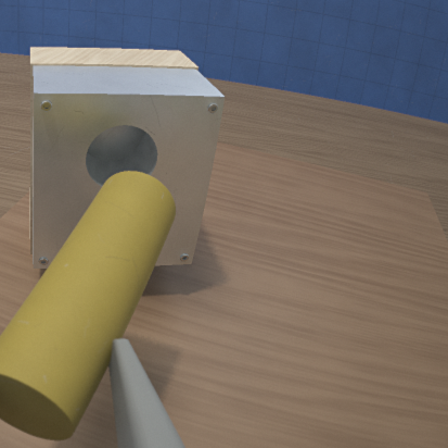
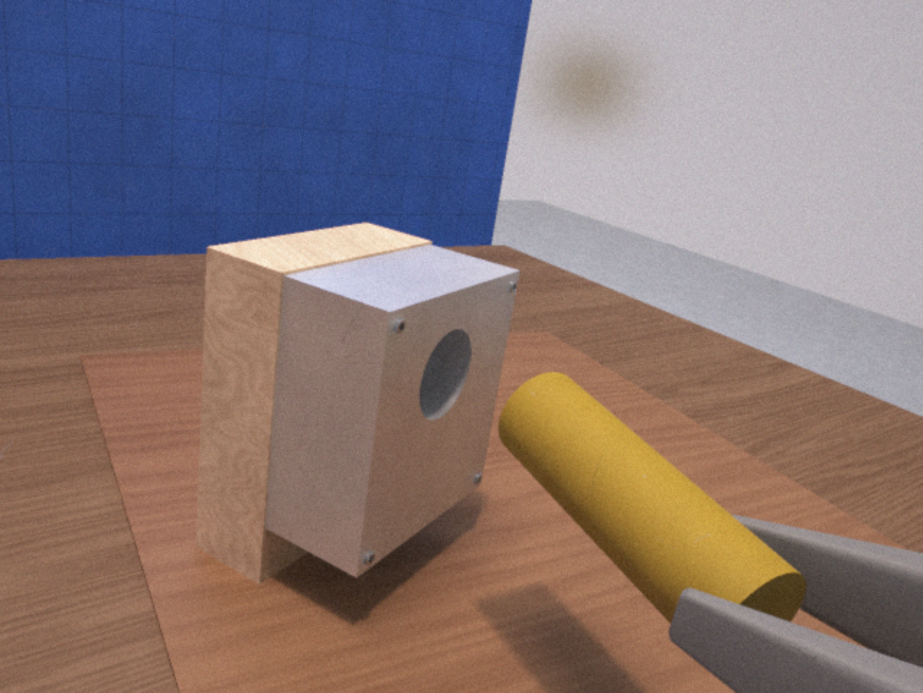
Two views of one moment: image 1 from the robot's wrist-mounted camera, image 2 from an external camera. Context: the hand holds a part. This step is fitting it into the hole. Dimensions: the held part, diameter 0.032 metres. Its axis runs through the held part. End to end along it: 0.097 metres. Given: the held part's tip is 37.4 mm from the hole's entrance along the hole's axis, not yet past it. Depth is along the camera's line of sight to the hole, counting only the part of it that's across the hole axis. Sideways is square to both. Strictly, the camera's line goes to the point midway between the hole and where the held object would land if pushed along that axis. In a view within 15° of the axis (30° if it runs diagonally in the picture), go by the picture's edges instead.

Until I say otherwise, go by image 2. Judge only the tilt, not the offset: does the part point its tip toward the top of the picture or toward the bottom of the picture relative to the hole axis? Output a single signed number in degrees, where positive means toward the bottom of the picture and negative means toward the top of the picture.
-17
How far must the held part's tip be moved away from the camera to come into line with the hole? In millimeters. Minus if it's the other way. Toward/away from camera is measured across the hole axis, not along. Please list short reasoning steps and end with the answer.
Image 2: tip at [538, 413], hole at [446, 374]
Image 1: tip at [137, 205], hole at [122, 159]
Let g be the gap along the axis, d the offset away from image 2's camera, and s the offset downward in image 2
s ≈ 1.3 mm
In image 2 it looks 33.7 mm out along the axis: 0.9 g + 0.45 d = 33.7
In image 1 it looks -0.6 mm across the axis (right is positive): 0.67 d - 0.75 s = -0.6
Solving: g = 37.2 mm, d = 0.6 mm
So: -0.6
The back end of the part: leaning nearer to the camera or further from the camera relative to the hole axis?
nearer
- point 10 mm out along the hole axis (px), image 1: [125, 169]
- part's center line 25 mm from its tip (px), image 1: [116, 244]
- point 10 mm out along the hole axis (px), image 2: [470, 383]
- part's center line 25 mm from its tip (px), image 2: [582, 455]
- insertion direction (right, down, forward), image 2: [-0.84, -0.30, 0.45]
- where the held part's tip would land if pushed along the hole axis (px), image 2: [445, 378]
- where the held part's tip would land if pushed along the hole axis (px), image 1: [121, 161]
